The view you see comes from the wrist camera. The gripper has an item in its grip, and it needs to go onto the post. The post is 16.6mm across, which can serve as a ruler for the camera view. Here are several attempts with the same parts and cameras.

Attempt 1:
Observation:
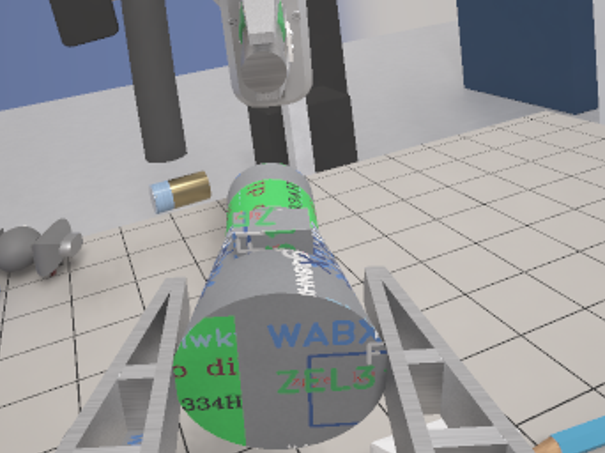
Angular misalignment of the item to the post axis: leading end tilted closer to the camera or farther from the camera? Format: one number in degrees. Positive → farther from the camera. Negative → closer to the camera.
-0.7

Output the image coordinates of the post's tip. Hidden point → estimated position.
[264, 72]

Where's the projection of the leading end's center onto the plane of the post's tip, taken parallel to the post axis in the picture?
[264, 81]

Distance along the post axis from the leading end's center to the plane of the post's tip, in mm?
70 mm

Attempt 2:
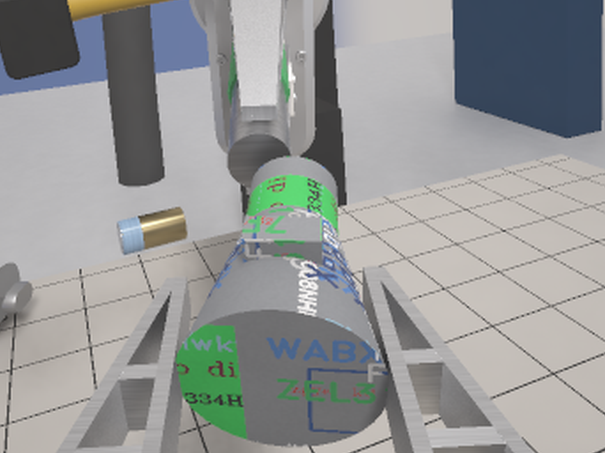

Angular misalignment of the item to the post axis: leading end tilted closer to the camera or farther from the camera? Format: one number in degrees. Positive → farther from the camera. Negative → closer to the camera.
-5.5

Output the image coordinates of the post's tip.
[259, 161]

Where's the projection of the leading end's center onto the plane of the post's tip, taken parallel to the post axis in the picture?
[292, 177]

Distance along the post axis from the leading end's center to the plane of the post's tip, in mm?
5 mm

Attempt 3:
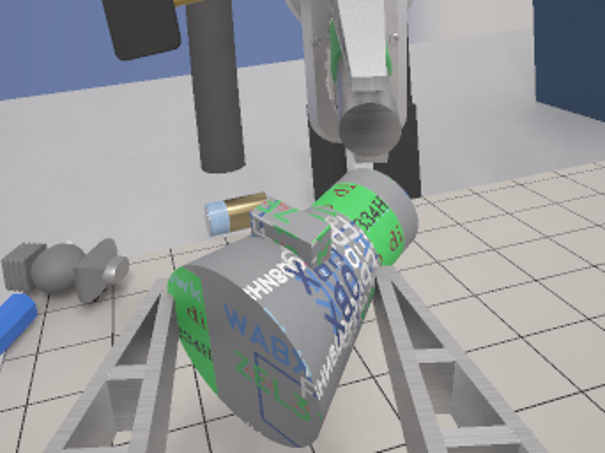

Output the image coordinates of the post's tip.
[369, 130]

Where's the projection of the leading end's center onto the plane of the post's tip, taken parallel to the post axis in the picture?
[371, 159]

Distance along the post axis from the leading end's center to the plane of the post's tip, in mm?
21 mm

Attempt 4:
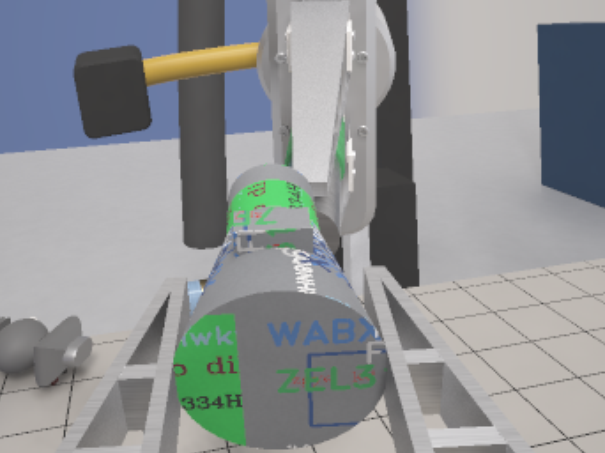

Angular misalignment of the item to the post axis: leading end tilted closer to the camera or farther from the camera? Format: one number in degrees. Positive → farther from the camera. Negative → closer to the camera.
-5.0

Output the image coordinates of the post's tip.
[308, 237]

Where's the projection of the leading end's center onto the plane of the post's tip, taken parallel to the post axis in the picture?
[272, 190]

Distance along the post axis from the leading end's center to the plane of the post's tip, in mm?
4 mm

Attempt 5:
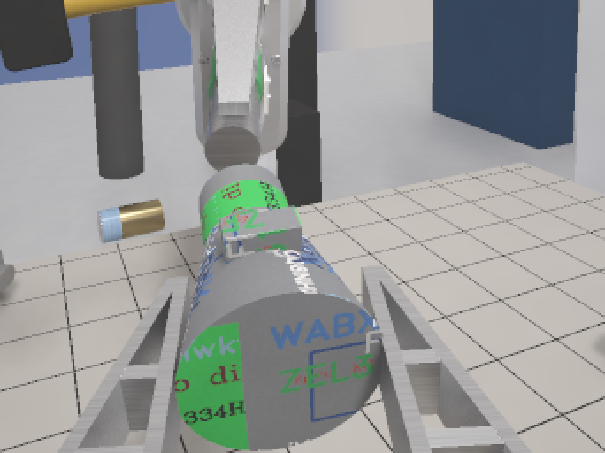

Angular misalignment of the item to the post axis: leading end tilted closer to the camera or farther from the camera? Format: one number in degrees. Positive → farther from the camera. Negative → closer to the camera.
-0.5

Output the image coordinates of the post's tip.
[232, 150]

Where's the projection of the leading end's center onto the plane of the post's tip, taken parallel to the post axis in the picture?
[242, 143]

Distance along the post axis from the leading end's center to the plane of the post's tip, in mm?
27 mm

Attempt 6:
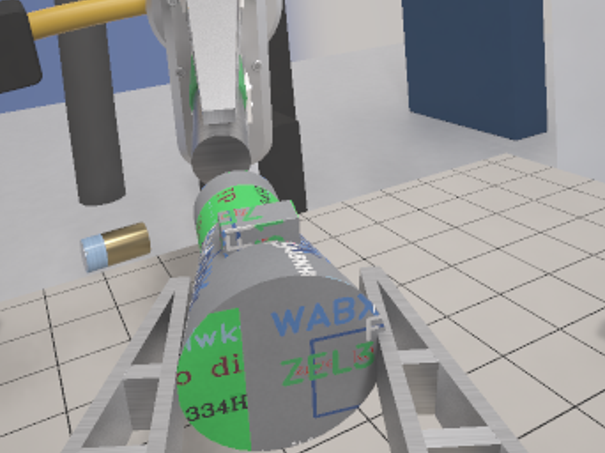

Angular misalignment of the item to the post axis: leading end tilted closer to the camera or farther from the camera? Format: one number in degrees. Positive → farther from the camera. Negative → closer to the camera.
2.3

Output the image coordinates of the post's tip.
[221, 161]

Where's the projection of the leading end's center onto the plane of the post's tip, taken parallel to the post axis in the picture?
[232, 171]

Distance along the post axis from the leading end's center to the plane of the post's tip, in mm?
17 mm

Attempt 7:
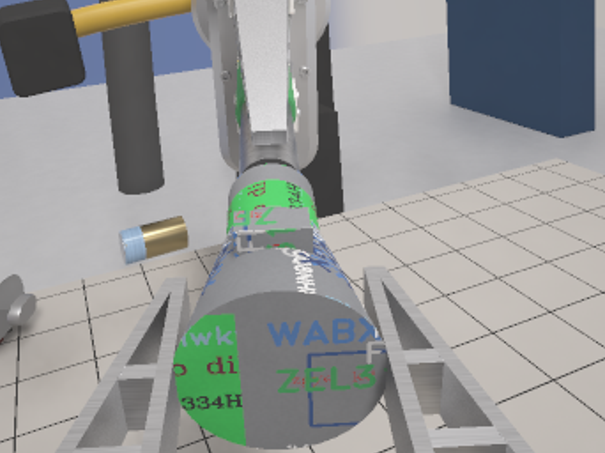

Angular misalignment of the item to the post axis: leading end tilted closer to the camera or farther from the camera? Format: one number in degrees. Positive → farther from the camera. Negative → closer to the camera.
0.0

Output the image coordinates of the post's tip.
[270, 185]

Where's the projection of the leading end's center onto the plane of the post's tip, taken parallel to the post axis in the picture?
[270, 185]

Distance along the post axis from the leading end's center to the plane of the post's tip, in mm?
6 mm
